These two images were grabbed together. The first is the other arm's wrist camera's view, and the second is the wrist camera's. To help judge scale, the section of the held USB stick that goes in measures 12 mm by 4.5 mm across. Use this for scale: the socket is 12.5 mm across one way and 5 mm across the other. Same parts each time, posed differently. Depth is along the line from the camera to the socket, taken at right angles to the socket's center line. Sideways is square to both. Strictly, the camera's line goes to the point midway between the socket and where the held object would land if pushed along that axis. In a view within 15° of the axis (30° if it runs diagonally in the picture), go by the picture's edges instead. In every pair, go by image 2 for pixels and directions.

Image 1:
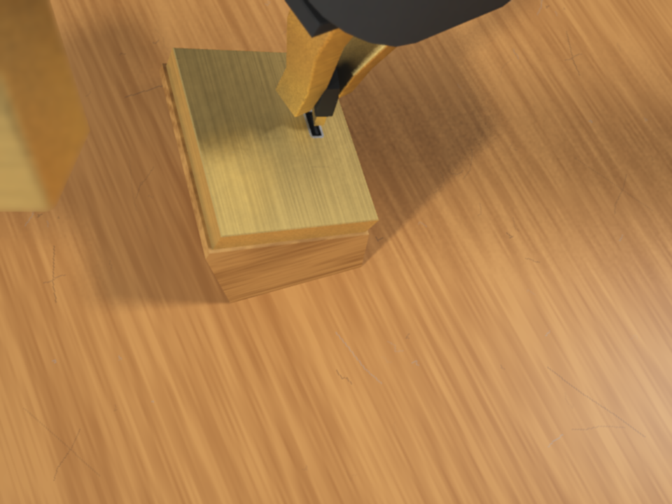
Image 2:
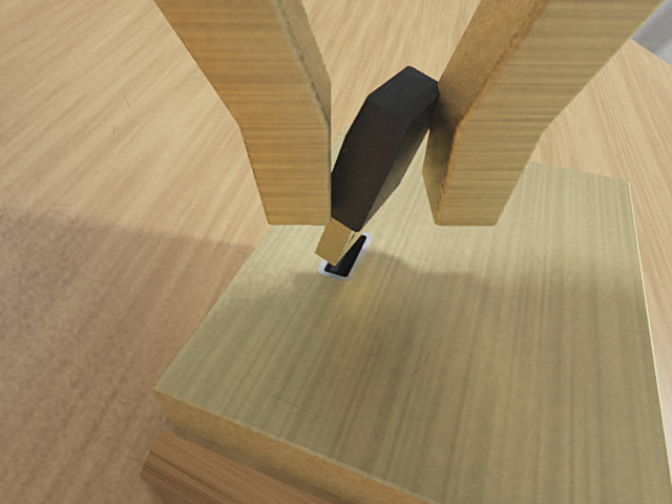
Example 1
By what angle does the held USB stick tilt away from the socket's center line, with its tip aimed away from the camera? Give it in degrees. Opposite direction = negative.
4
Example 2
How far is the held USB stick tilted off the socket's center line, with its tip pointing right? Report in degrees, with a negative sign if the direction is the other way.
-16
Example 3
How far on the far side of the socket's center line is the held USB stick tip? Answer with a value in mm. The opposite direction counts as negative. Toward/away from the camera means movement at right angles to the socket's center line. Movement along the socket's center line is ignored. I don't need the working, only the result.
-1.9
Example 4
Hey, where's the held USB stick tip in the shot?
[339, 242]

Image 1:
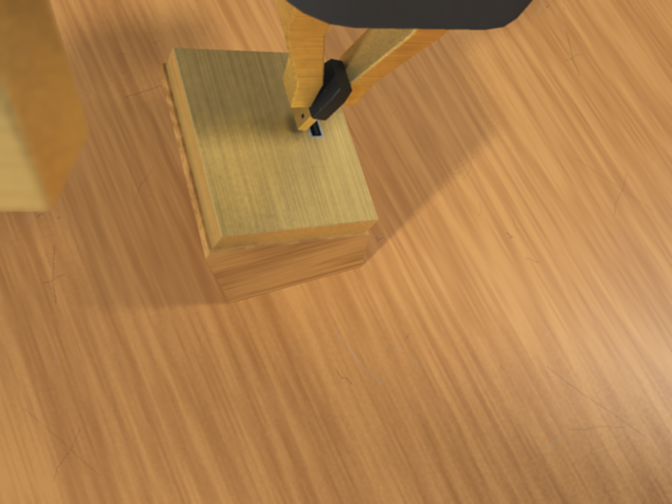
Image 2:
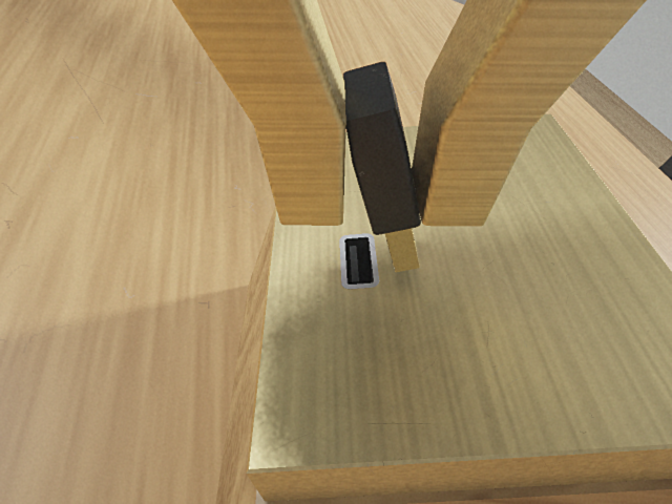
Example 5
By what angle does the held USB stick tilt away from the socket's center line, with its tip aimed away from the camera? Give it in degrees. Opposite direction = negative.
1
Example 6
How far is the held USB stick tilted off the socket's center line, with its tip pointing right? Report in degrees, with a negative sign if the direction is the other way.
10
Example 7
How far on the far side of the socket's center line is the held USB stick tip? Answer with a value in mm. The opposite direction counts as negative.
0.0
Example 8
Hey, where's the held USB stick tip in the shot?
[403, 247]

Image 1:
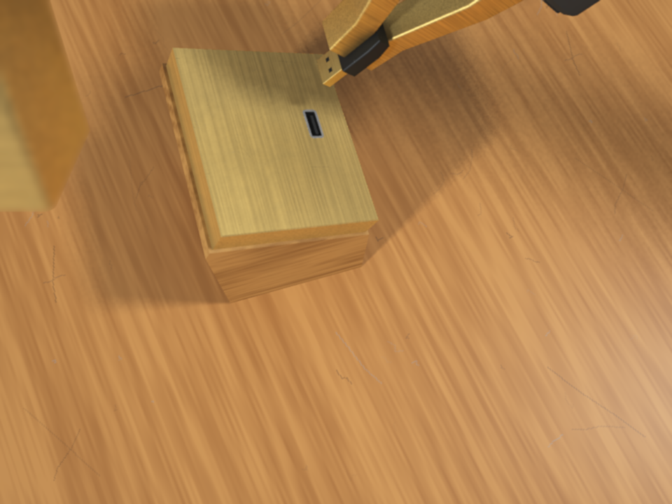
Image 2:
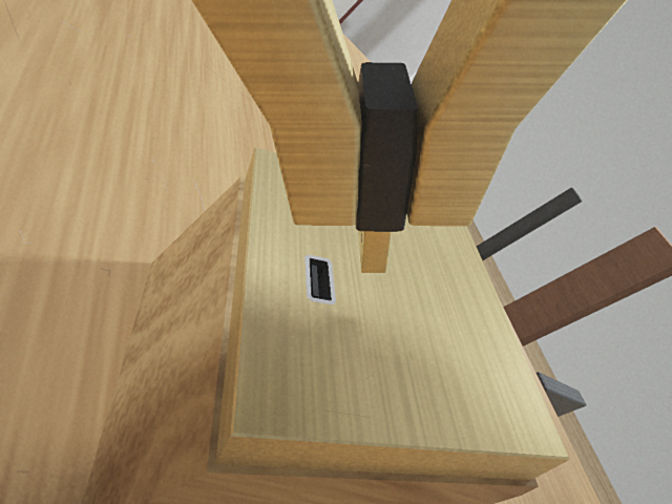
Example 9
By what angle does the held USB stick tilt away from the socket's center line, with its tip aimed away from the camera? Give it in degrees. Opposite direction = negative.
10
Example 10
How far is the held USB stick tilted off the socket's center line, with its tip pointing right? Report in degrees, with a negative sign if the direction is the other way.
19
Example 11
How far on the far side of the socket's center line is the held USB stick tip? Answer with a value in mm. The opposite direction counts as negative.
-8.8
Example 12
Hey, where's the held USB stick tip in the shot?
[371, 250]
